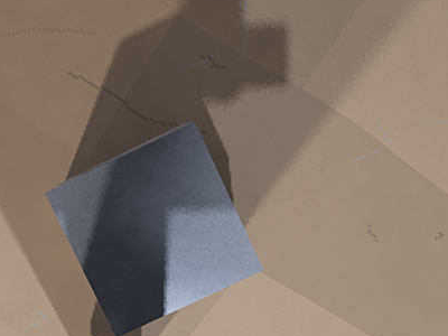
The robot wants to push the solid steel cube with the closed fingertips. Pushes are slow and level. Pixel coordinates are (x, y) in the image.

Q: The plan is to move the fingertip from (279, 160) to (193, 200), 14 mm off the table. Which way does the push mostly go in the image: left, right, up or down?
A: left

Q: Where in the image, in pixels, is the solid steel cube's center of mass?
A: (153, 220)

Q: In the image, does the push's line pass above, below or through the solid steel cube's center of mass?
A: Through it

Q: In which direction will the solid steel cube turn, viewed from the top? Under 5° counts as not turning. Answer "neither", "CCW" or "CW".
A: neither
